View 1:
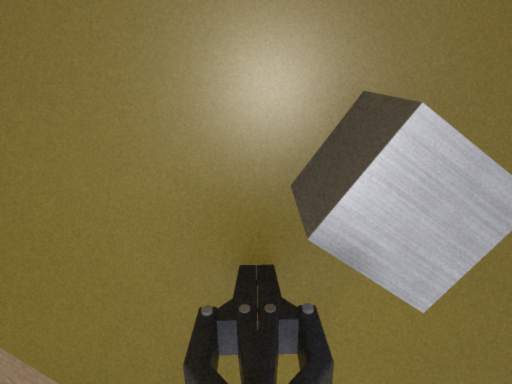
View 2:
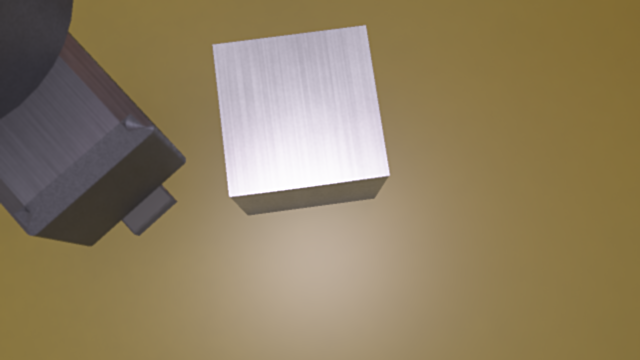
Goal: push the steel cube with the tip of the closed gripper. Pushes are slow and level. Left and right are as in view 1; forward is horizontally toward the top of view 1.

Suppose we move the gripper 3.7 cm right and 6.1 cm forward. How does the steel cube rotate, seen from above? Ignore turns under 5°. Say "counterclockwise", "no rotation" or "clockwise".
clockwise
